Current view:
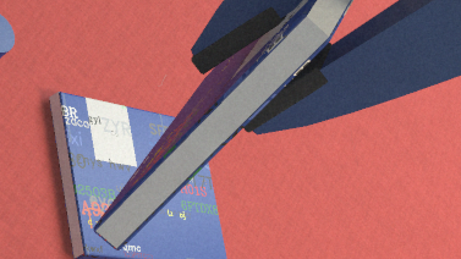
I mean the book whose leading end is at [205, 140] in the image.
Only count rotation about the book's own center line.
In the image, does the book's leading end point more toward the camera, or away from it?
Toward

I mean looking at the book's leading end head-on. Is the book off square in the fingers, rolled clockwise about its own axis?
No

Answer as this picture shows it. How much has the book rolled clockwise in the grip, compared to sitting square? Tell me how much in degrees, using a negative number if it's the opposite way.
-12
